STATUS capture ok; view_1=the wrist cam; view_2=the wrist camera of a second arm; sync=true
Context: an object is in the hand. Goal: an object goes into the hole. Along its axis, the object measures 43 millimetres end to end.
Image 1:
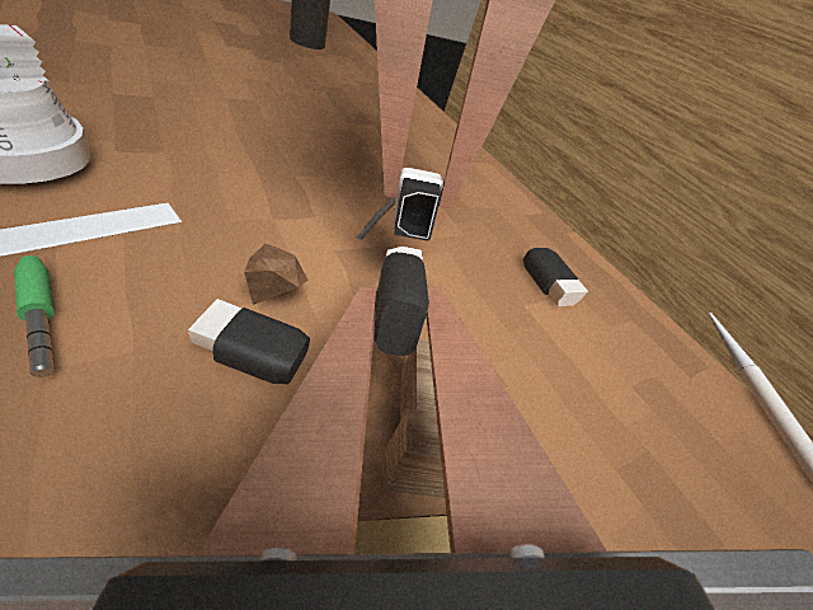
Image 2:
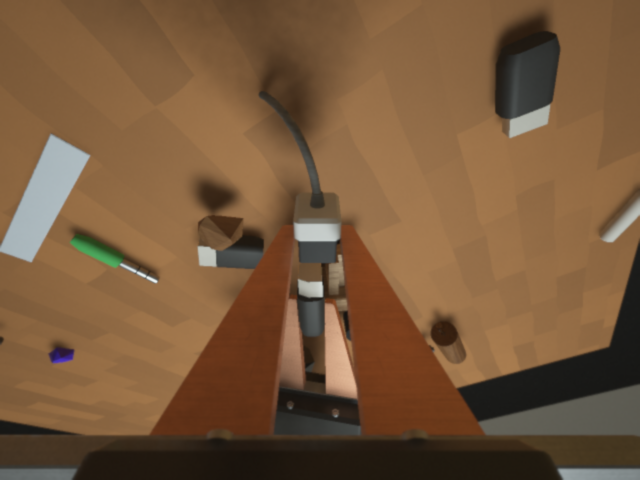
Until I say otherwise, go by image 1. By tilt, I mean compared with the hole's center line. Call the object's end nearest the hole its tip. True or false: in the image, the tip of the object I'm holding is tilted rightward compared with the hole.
False
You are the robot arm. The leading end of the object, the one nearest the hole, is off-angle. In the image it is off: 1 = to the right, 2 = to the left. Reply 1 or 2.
2
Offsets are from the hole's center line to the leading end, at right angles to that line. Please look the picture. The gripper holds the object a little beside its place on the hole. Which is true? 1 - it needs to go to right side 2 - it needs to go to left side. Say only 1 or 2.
1
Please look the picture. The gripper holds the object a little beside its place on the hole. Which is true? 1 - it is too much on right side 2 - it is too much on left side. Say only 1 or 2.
2
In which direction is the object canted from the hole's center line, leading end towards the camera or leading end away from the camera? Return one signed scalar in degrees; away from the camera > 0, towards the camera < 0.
4
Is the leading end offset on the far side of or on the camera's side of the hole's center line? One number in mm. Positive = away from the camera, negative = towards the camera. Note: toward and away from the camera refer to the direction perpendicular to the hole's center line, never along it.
12
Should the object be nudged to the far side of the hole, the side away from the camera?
No
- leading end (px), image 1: (400, 267)
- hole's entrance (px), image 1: (416, 215)
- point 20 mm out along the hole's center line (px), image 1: (416, 234)
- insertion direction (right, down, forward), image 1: [0.03, -0.59, 0.81]
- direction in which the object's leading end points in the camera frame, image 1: [-0.01, -0.53, 0.85]
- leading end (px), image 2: (309, 271)
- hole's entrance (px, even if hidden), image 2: (317, 247)
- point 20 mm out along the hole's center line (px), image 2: (317, 277)
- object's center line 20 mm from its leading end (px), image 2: (311, 297)
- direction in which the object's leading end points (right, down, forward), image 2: [-0.03, -0.85, -0.53]
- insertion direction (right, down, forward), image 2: [0.00, -0.81, -0.59]
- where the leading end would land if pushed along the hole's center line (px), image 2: (309, 232)
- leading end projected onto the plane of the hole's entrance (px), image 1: (402, 238)
